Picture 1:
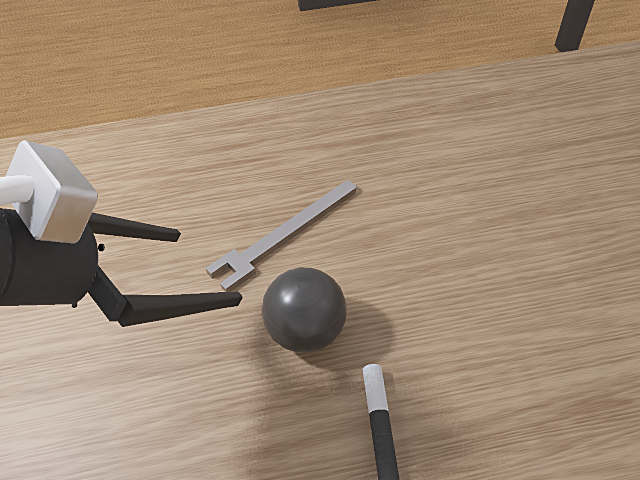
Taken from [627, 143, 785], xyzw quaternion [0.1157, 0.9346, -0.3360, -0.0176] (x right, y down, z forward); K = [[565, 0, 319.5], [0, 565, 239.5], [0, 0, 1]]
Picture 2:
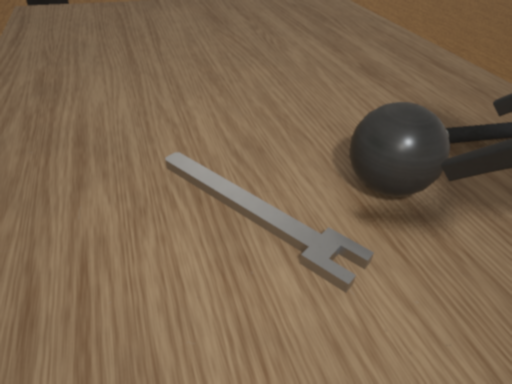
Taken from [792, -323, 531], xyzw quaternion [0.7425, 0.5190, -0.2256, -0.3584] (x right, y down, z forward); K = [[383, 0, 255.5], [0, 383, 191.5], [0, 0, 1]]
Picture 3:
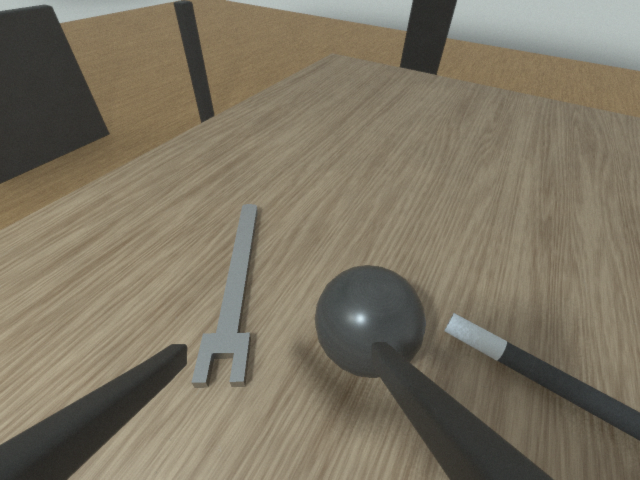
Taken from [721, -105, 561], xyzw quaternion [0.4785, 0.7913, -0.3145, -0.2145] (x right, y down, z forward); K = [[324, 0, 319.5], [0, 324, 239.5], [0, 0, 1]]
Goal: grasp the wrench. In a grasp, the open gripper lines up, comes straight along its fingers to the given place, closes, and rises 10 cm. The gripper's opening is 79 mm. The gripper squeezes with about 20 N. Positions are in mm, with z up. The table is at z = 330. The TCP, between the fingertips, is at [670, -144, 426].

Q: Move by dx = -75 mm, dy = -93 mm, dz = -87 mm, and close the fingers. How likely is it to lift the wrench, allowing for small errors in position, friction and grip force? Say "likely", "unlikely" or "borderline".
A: borderline
